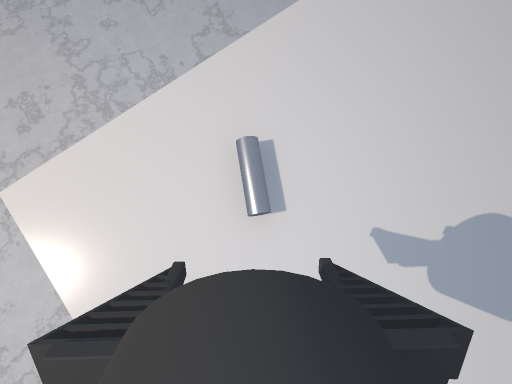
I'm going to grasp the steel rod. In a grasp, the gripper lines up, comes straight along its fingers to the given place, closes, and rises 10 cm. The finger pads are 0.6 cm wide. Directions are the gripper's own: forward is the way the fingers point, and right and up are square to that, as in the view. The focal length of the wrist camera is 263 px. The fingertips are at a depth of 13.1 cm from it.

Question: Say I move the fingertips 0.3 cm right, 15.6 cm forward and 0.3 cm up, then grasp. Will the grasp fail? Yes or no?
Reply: Yes

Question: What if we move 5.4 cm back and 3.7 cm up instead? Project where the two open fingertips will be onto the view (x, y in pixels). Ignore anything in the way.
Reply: (124, 271) and (378, 265)

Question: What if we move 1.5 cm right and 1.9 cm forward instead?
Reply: (220, 247) and (336, 244)

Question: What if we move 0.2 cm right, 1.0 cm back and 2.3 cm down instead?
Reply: (190, 320) and (324, 316)

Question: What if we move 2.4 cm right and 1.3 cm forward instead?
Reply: (236, 253) and (356, 250)

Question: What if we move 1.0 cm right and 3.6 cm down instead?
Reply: (212, 323) and (333, 320)

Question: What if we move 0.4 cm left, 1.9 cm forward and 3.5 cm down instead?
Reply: (191, 298) and (300, 295)

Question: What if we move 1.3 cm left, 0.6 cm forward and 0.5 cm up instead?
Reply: (161, 254) and (290, 251)
